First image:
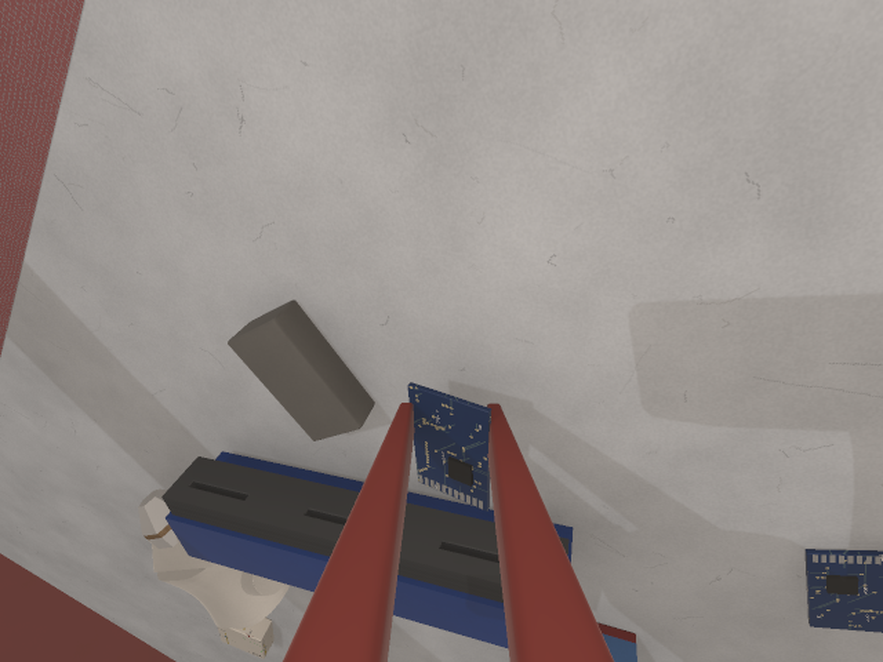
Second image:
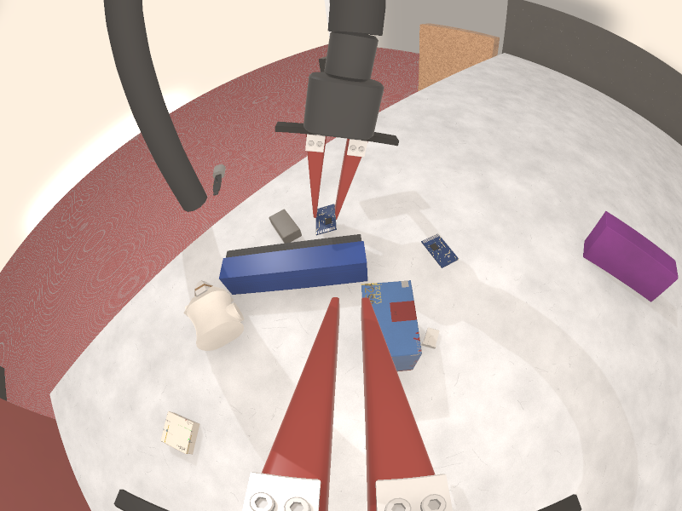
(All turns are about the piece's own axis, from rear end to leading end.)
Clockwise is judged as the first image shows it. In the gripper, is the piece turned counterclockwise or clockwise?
Clockwise
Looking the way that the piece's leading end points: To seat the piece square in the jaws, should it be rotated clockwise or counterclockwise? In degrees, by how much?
Counterclockwise, 27.5°
